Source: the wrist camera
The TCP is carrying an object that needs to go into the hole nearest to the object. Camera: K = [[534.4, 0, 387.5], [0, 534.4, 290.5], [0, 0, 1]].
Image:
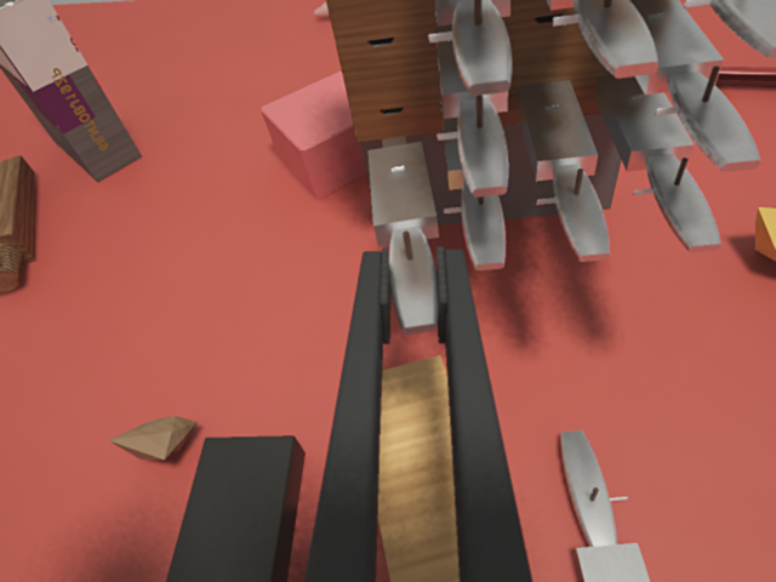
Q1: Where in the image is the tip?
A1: [393, 139]
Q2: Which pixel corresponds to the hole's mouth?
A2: [392, 111]
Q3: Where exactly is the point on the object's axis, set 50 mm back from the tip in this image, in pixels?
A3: [405, 222]
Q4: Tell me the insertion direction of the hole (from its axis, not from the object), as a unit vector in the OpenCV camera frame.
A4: [0.02, -0.77, 0.64]
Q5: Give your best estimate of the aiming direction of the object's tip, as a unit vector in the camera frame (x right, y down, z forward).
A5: [-0.06, -0.68, 0.73]
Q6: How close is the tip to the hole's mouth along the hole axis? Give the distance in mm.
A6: 13.9 mm
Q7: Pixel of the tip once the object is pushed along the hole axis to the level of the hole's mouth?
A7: [394, 116]
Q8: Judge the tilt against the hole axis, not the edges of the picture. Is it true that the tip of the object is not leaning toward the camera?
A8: Yes
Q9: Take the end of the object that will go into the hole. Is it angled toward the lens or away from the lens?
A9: Away from the lens
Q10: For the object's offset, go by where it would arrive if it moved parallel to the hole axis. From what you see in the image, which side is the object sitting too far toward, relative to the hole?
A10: The right
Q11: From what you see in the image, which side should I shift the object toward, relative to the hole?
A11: The left
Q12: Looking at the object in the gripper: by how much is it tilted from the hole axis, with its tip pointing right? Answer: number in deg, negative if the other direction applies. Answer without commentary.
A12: -4
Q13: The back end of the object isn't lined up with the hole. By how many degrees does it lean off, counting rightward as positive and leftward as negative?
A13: +4°
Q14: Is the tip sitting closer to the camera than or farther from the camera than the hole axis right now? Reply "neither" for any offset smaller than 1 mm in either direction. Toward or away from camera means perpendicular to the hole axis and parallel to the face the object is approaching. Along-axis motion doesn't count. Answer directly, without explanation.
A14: farther
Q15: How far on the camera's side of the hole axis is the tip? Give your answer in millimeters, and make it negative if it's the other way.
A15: -2.2
